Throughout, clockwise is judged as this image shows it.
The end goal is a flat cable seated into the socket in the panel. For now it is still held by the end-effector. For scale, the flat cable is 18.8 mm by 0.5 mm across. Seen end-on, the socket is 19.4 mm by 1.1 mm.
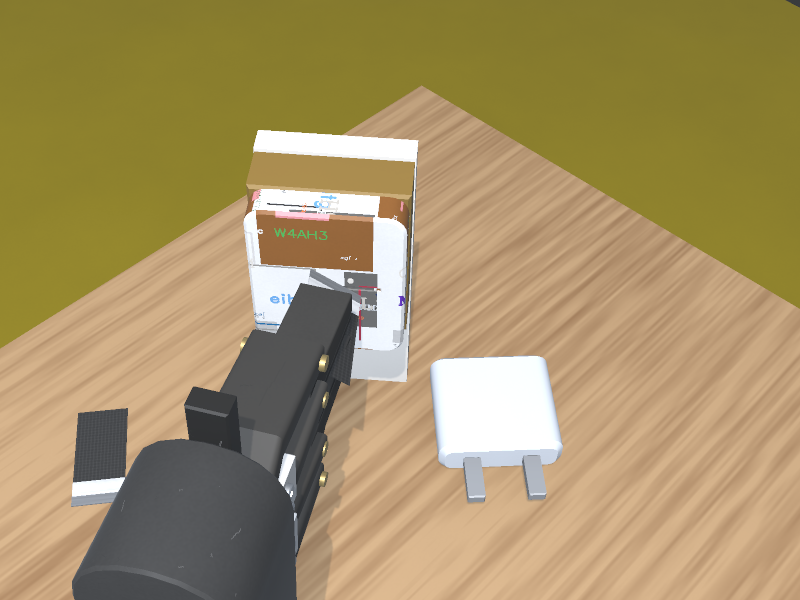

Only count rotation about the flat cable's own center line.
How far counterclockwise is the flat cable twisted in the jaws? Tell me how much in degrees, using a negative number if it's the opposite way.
-30
